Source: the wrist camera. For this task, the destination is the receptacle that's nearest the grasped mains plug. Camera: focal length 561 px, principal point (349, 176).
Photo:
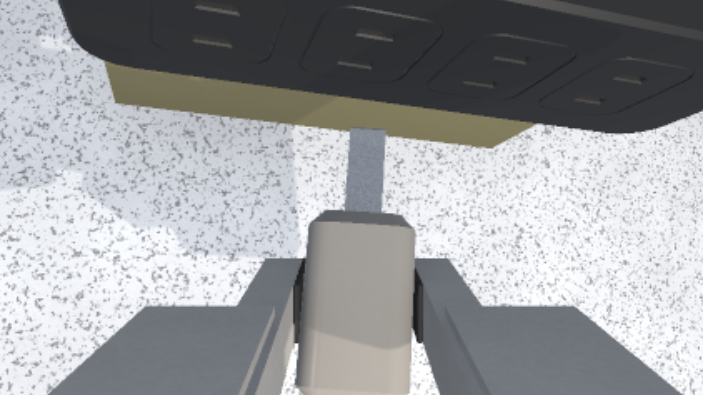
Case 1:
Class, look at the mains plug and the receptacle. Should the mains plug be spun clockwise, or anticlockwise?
clockwise
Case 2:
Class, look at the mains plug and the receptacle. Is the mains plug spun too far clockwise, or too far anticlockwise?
anticlockwise
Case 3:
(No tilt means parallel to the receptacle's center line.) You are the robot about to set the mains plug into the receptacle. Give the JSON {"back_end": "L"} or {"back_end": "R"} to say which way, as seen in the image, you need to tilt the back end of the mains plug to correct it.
{"back_end": "R"}
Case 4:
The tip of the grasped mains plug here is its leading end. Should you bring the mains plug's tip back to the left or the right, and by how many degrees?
The left, 3°
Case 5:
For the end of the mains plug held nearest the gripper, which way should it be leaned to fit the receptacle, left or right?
right
